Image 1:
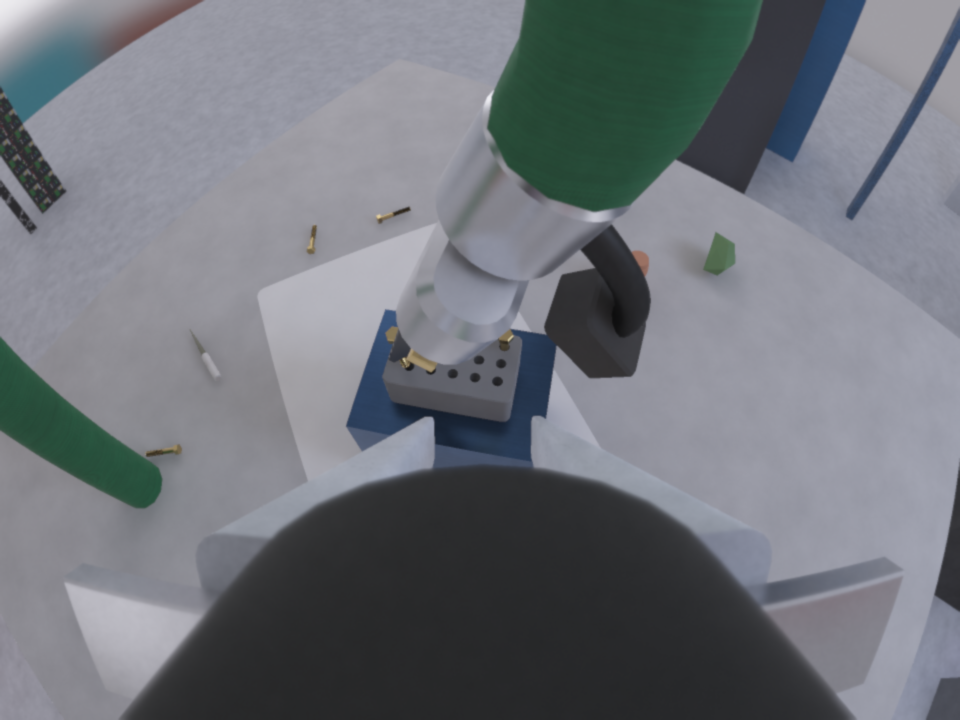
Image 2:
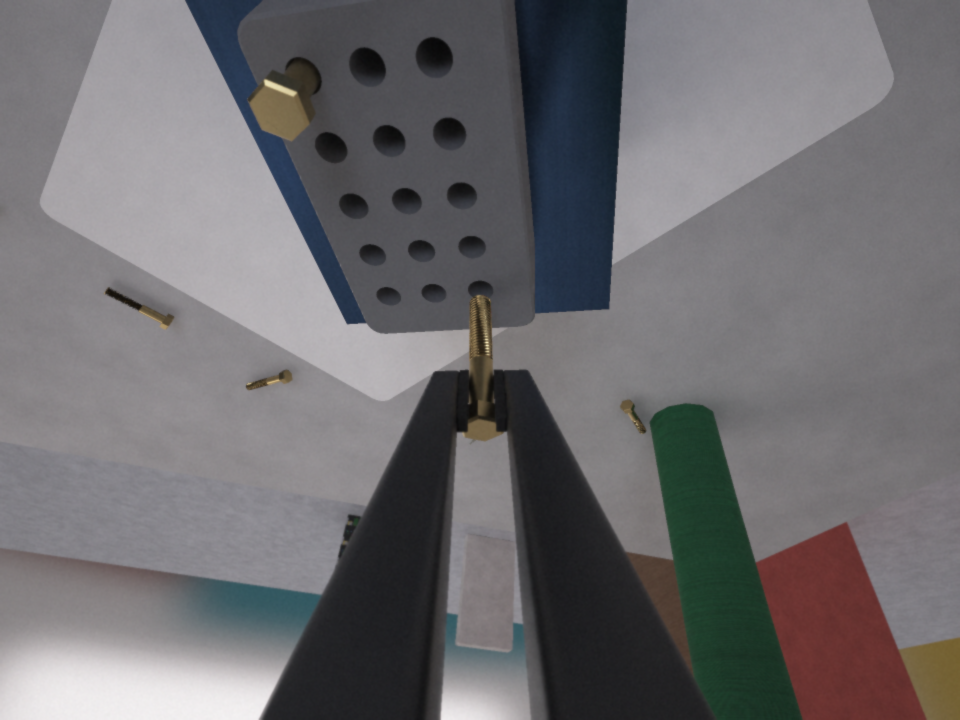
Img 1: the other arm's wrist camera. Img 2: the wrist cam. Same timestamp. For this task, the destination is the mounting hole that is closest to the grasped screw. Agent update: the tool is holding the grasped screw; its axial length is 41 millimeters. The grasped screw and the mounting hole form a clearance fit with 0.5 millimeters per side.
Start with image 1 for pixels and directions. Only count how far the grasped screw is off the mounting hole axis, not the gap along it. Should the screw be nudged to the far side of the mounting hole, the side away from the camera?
No
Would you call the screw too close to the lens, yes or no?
No
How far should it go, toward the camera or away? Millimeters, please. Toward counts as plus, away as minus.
+1.4 mm
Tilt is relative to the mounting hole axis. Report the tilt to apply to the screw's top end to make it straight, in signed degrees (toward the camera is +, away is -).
-4°
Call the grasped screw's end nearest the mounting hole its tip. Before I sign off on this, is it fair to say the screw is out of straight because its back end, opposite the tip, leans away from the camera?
No
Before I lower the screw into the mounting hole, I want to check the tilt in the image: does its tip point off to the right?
Yes
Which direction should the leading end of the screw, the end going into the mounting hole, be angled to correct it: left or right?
left
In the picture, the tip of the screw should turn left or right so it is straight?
left
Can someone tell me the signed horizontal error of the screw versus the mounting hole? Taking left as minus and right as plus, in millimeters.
-1.9 mm
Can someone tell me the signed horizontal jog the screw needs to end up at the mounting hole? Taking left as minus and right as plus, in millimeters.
+1.9 mm
